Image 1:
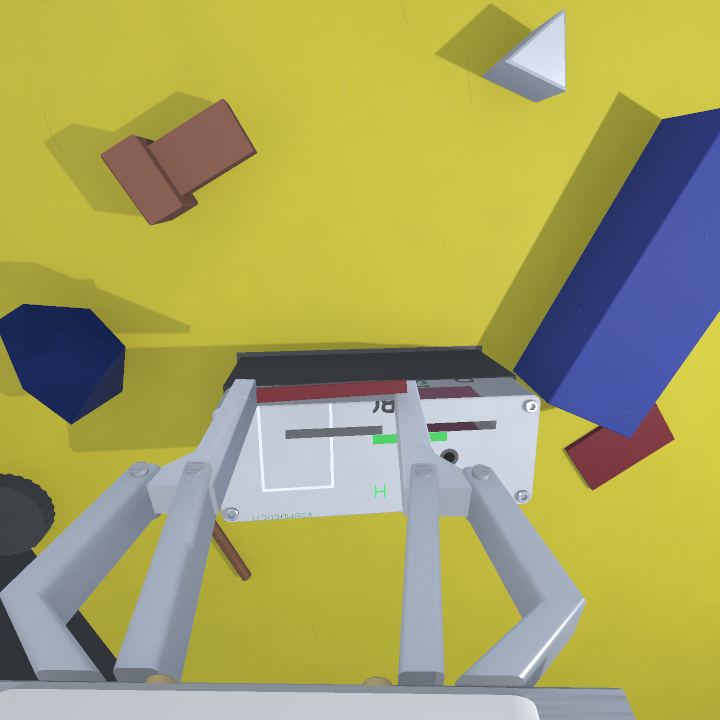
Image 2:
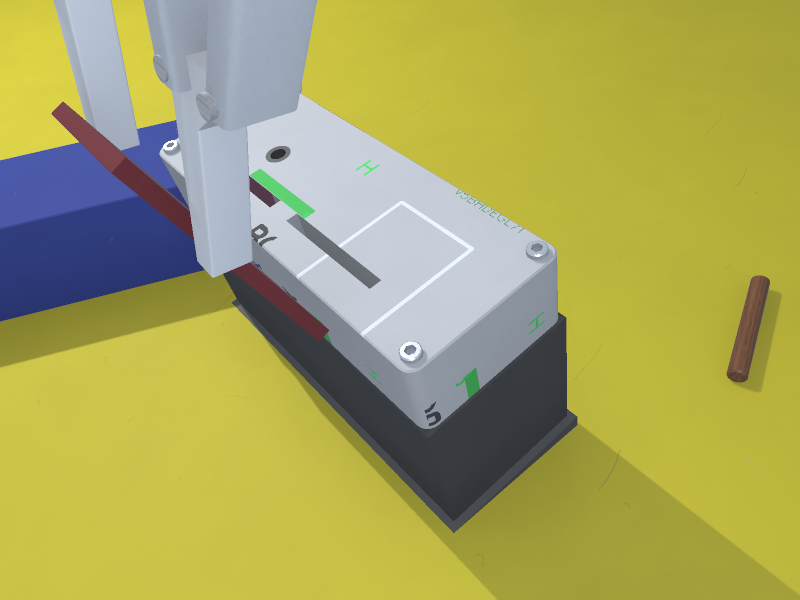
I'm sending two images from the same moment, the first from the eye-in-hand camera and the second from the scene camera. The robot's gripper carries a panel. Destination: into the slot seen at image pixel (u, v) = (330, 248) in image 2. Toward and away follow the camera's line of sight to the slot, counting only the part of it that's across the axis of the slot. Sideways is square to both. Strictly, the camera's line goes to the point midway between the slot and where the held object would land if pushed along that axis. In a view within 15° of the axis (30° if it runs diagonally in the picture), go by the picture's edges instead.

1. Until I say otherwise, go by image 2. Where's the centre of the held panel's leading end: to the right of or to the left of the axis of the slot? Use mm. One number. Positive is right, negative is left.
-19.6

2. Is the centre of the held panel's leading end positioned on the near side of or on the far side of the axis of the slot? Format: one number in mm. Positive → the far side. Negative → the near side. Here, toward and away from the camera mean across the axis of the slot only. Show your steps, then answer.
Image 2: leading end at (284, 299), slot at (330, 248)
Image 1: leading end at (309, 388), slot at (334, 432)
Let g be the gap along the axis, d the offset away from image 2's camera, and s the offset to the right in image 2
s ≈ -19.6 mm
In image 2 it looks -9.5 mm out along the axis: 0.74 g + 0.68 d + 0.04 s = -9.5
In image 1 it looks -9.2 mm across the axis (right is positive): 0.92 d - 0.39 s = -9.2
Solving: g = 5.0 mm, d = -18.3 mm
Final answer: -18.3

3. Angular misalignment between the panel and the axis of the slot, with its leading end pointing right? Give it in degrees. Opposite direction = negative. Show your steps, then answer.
Leading end at (284, 299)
50 mm back along its center line: (163, 199)
If it were straight, that would be at (221, 170)
The difference has a component of 65.4 px left
At about 4.13 px/mm, that's 65.4 / 4.13 = 15.8 mm
Its tail end leans asin(15.8 / 50) = 18° that way, so its leading end points right
Final answer: 18

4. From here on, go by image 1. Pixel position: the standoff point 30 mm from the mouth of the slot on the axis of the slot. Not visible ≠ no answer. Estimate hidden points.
(336, 460)

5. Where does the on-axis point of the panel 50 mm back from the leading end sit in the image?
(324, 389)

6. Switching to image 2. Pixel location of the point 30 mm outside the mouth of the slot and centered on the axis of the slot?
(304, 177)

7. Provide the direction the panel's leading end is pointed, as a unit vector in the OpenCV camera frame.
[0.47, 0.50, 0.73]

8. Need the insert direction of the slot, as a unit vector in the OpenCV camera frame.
[0.18, 0.64, 0.75]

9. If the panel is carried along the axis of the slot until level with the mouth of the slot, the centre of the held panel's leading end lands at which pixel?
(288, 309)

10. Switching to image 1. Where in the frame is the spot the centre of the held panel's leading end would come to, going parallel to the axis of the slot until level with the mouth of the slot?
(309, 385)

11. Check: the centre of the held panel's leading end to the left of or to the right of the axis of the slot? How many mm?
left, 10.6 mm

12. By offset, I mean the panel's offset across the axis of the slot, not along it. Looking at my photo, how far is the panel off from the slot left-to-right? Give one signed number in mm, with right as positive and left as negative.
-10.6 mm
